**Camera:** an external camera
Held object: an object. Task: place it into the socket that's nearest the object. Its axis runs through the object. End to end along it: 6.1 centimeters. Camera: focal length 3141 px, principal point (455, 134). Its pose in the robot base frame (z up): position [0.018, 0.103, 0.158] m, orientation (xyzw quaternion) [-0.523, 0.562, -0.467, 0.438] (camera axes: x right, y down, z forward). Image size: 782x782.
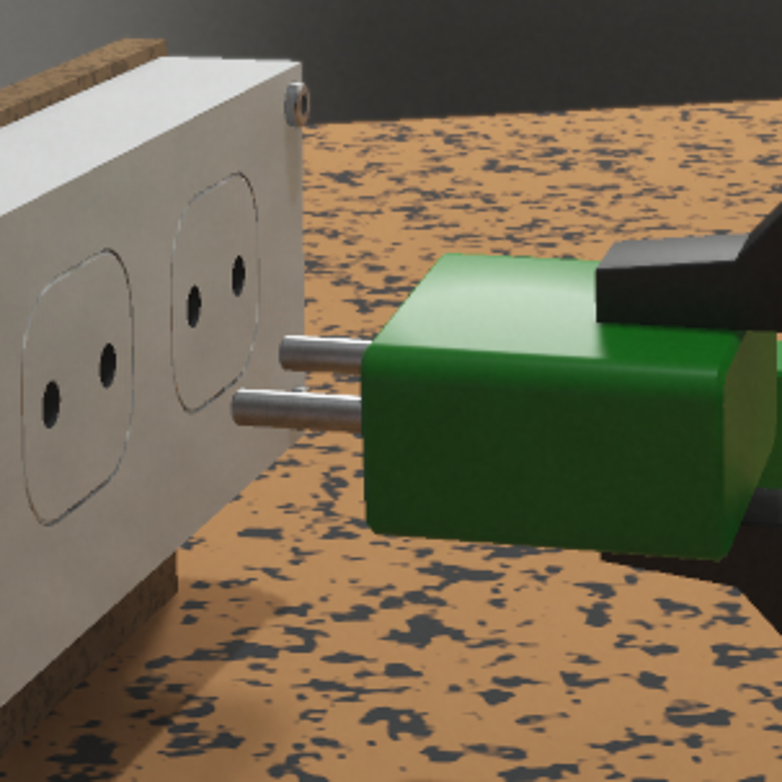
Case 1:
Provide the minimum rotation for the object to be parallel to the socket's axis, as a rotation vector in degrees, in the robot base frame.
[0, 0, 0]
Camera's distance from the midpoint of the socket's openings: 38.7 cm
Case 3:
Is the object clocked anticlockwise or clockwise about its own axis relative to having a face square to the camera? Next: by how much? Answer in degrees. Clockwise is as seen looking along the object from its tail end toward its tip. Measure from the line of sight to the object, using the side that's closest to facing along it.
Anticlockwise, 22 degrees
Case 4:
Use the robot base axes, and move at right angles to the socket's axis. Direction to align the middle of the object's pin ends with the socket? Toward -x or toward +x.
-x
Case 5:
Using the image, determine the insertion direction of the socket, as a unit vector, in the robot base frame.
[0.32, 0.95, 0.00]
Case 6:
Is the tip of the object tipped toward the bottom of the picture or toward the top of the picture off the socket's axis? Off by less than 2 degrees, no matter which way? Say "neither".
neither
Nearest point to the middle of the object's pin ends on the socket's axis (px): (239, 395)
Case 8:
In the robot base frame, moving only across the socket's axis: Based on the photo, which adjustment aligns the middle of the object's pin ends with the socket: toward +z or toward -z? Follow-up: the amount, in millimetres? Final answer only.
0.0 mm
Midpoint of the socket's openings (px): (80, 384)
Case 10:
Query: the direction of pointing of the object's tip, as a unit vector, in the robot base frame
[0.32, 0.95, 0.00]
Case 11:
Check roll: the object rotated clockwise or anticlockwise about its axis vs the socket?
Anticlockwise
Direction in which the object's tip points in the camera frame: [-0.97, -0.04, 0.25]
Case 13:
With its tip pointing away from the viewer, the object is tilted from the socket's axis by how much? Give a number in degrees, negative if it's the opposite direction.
0
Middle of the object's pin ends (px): (259, 379)
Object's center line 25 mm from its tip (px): (456, 391)
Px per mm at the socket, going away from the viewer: 2.9
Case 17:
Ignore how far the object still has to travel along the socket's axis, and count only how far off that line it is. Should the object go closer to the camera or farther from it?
Closer
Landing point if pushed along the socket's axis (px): (103, 369)
